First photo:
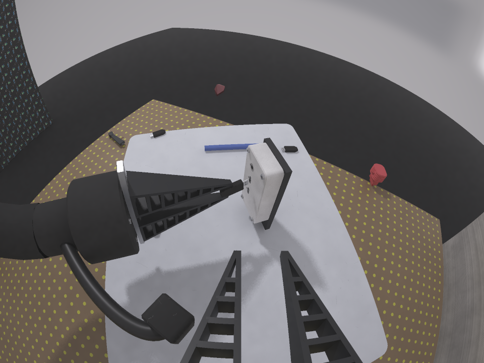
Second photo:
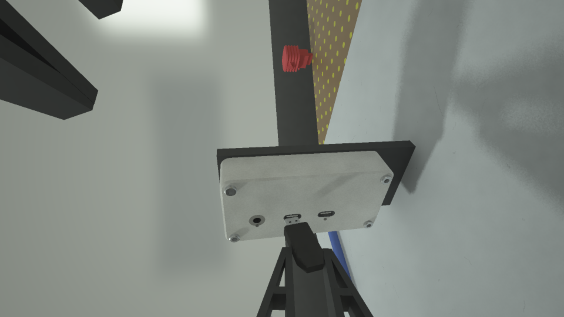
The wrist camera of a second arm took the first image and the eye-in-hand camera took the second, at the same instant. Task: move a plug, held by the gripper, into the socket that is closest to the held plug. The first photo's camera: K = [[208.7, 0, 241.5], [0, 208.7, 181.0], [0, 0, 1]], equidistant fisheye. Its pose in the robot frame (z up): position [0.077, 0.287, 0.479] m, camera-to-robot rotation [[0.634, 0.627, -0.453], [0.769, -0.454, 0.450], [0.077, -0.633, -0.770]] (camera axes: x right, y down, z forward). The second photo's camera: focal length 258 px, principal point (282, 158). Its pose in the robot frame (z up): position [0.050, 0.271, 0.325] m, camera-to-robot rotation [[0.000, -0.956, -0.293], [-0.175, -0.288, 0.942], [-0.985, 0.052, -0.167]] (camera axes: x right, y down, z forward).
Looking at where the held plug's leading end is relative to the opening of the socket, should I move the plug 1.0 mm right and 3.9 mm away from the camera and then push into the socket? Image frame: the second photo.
Not yet. Tilt the plug's rear end 9° left and 6° away from the camera, pivoting on its tip. Then make that move, and slide it straight in.
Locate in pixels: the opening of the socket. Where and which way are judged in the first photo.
(250, 179)
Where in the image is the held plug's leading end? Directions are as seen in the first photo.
(247, 181)
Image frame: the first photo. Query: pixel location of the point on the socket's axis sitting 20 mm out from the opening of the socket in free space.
(233, 183)
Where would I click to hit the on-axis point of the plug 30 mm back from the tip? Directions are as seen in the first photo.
(223, 192)
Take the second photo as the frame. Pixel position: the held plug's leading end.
(291, 219)
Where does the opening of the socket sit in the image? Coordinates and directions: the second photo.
(292, 217)
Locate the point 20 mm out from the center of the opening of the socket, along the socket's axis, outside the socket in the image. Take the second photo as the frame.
(299, 246)
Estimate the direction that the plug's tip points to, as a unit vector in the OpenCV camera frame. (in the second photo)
[-0.30, -0.47, 0.83]
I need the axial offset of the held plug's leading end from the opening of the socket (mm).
4.3 mm
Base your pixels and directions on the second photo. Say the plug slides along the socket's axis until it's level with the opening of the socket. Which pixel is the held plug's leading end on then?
(289, 213)
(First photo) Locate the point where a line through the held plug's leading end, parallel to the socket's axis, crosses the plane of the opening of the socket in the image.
(251, 180)
